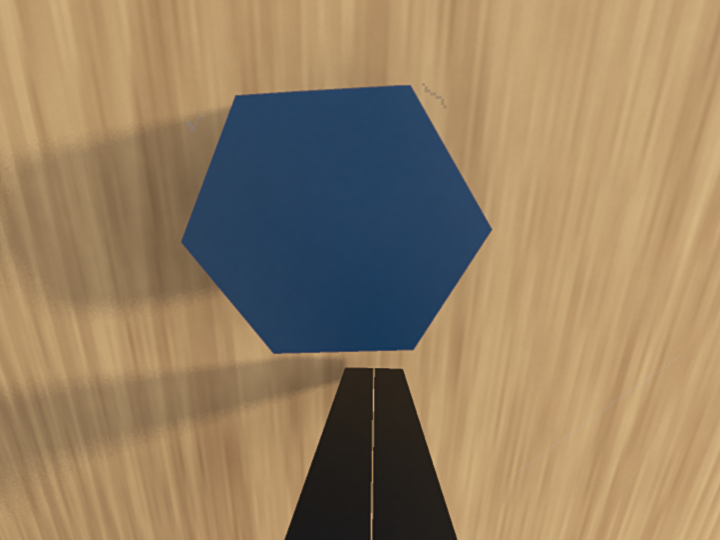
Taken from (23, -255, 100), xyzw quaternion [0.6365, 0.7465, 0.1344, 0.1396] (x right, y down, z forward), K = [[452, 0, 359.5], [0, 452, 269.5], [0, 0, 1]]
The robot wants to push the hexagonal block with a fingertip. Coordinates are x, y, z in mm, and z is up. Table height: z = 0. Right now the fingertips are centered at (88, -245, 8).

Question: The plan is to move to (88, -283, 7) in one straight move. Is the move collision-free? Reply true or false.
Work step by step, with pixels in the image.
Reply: Path of the gripper's tip: (373, 376) to (218, 348)
Height above the table: 8 mm to 7 mm
Nothing is in the way.
Answer: true
